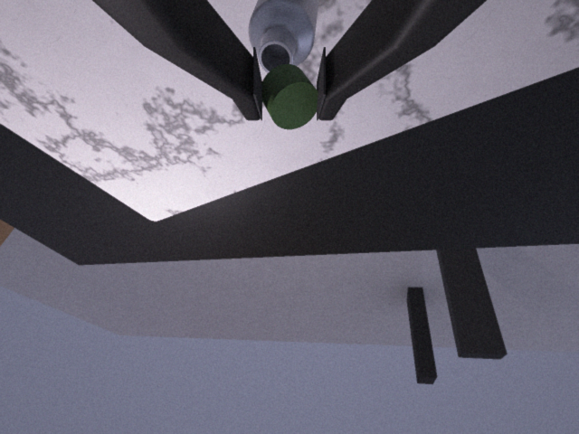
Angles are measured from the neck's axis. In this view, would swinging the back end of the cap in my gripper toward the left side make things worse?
No

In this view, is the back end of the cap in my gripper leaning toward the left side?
No

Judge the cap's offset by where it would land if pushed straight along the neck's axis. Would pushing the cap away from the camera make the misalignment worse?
No

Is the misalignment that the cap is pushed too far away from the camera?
No

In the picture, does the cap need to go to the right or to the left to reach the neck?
It needs to go to the left.

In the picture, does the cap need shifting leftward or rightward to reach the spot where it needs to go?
It needs shifting leftward.

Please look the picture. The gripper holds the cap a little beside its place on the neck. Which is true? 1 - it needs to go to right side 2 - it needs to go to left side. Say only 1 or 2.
2

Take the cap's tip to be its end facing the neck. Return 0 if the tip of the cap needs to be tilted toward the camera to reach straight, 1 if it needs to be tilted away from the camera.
0

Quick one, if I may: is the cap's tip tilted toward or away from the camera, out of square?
Away
